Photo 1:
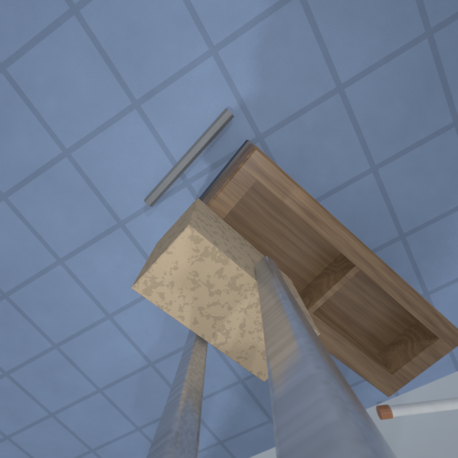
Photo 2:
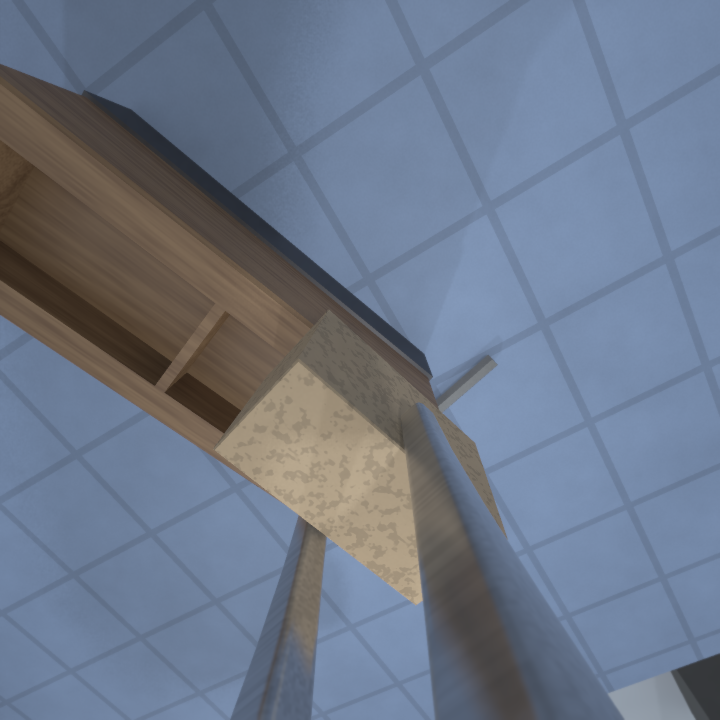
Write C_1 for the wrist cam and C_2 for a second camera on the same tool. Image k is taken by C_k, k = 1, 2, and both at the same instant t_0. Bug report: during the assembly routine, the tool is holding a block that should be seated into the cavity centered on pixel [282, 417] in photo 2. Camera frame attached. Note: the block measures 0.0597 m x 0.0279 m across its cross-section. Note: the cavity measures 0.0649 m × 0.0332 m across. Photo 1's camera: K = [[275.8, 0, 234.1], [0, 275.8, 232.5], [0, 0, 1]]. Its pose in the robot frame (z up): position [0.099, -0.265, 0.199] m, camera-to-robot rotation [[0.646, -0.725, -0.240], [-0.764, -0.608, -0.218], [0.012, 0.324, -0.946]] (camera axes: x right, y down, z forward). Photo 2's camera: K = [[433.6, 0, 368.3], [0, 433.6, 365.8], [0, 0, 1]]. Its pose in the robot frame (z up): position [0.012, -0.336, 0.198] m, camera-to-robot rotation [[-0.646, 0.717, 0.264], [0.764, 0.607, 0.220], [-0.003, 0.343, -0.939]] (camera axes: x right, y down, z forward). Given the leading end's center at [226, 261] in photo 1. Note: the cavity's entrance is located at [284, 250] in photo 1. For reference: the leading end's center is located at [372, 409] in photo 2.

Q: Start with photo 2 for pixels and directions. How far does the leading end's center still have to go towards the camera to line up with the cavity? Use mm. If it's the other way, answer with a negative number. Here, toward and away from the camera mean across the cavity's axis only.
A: -10
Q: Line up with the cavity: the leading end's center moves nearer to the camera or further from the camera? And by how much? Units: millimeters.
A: 10 mm further
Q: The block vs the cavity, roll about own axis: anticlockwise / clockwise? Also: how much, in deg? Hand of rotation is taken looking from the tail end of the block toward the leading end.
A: 3 degrees clockwise
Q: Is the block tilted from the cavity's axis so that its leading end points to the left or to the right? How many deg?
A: 3 degrees right
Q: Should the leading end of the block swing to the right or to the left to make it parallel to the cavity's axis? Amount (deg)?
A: 3 degrees left
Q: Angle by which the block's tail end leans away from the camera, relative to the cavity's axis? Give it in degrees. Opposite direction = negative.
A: 1
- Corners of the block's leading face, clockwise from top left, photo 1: [197, 198], [289, 278], [250, 314], [158, 242]
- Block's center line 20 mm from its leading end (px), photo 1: [228, 281]
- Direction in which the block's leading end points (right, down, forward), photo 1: [-0.06, -0.32, 0.95]
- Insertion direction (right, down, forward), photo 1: [-0.01, -0.32, 0.95]
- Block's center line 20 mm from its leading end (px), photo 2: [369, 443]
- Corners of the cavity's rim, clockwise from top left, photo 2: [225, 310], [396, 440], [331, 506], [164, 392]
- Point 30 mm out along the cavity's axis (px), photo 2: [259, 472]
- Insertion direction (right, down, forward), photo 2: [0.00, -0.34, 0.94]
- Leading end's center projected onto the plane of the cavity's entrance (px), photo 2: [372, 405]
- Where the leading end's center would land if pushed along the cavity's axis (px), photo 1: [226, 258]
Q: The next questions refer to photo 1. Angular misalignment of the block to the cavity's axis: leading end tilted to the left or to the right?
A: Left
